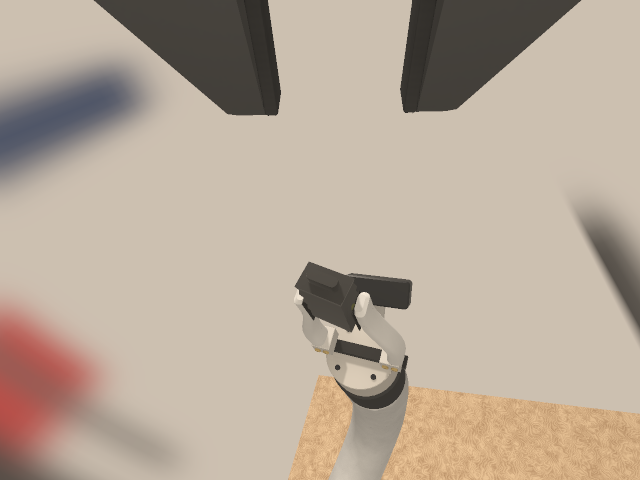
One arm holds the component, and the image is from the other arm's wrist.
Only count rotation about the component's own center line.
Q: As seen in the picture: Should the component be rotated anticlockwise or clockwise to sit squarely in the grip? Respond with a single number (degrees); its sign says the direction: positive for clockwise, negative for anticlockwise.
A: -10
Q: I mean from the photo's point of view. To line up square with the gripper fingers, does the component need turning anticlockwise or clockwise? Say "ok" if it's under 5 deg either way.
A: anticlockwise
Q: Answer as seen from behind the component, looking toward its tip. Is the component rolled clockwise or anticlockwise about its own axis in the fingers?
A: anticlockwise
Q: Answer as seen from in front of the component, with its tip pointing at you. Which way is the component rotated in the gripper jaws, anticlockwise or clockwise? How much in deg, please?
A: 10 deg clockwise
